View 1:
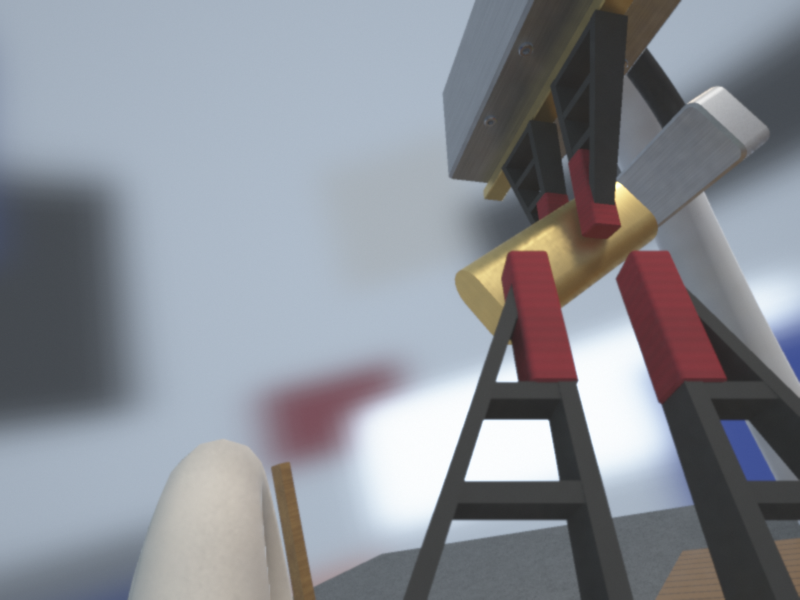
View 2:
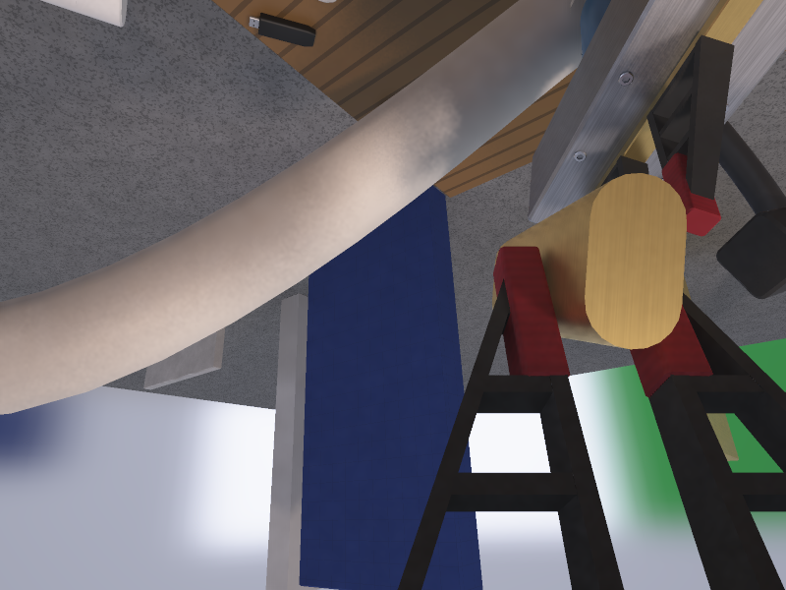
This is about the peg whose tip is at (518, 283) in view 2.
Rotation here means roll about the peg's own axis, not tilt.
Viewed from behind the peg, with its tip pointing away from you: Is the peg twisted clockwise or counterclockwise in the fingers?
Clockwise
